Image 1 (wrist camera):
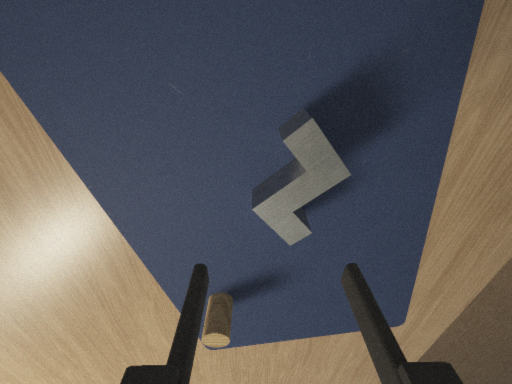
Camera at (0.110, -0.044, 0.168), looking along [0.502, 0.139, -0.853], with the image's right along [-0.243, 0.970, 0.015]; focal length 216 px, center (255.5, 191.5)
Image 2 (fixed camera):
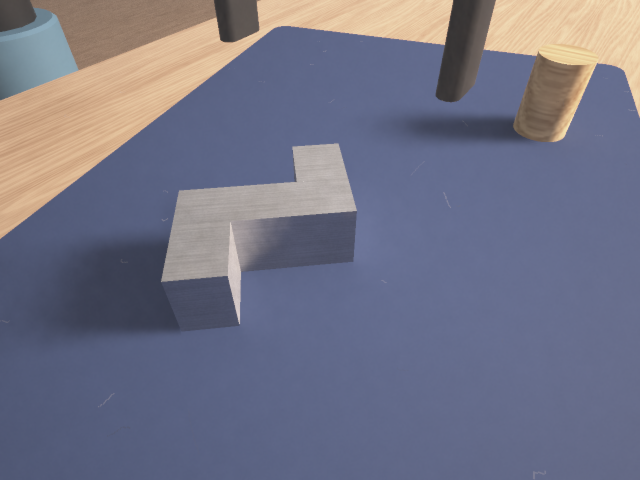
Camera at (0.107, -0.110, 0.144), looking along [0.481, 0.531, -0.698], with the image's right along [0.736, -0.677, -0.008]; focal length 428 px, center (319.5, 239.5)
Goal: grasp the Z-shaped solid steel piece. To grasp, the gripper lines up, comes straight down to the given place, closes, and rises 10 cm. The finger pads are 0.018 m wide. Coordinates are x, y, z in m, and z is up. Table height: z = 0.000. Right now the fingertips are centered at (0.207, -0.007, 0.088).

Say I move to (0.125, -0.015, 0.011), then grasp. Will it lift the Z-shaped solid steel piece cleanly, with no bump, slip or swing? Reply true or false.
false

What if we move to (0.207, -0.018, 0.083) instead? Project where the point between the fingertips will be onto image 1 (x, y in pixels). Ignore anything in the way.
(257, 263)

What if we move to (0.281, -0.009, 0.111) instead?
(243, 377)
